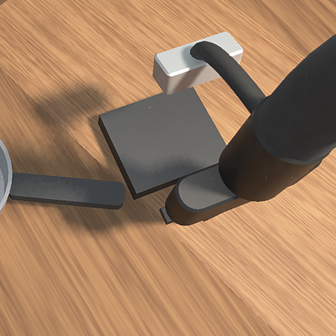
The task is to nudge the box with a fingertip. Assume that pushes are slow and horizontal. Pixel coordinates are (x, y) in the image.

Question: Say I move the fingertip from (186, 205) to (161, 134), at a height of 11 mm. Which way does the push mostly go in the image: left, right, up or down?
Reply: up

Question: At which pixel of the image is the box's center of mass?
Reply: (163, 139)

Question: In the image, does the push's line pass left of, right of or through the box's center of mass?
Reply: Through it

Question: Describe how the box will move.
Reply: It slides along with almost no turn.
